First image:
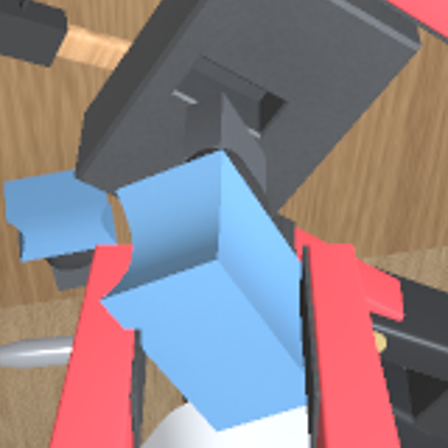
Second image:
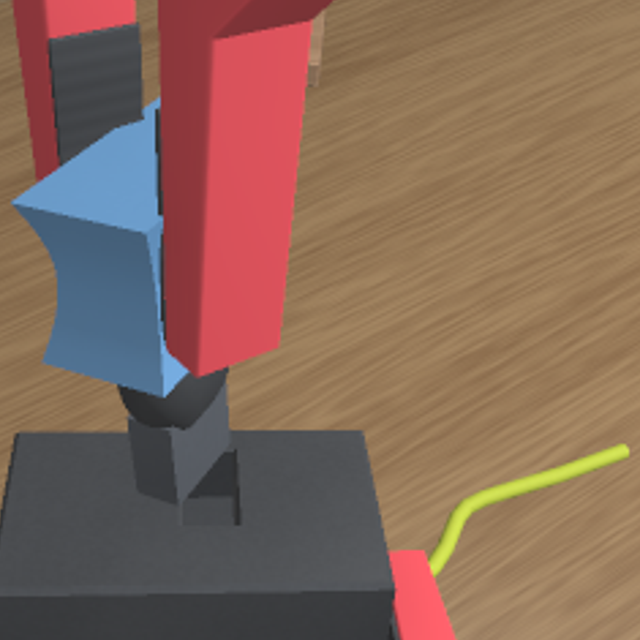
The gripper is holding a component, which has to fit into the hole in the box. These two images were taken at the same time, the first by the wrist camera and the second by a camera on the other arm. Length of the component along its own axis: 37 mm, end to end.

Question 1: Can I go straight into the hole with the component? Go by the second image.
No. Swing the component's back end 4° right, pivoting on its tip. Roll it 30° counterclockwise, as seen from its back end. Move the component 2.6 mm right and 1.0 mm to the far side. Then push it straight in.
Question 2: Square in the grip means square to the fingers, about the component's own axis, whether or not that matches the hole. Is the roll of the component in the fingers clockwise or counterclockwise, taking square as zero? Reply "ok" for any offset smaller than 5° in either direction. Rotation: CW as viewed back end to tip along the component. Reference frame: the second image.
counterclockwise
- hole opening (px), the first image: (231,97)
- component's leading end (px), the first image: (227,129)
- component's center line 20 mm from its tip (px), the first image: (222,239)
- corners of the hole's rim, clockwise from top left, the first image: (201,58), (285,103), (259,135), (175,92)
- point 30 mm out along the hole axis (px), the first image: (232,255)
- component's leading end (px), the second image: (185,469)
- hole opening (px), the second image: (208,485)
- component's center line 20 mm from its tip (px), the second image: (169,316)
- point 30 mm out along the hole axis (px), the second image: (209,249)
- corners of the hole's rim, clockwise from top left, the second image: (181,449), (233,449), (237,522), (181,523)
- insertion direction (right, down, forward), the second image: [-0.04, 0.76, 0.65]
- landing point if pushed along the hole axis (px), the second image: (185,491)
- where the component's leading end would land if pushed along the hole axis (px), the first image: (227,115)
